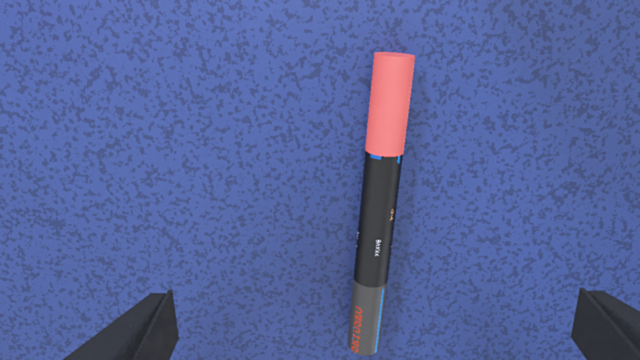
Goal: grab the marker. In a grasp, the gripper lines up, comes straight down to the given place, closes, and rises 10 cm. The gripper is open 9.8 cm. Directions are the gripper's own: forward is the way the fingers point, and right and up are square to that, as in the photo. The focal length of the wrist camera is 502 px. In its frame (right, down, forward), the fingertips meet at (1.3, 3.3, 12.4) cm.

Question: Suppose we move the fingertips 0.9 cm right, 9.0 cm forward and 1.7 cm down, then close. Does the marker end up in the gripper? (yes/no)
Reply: no
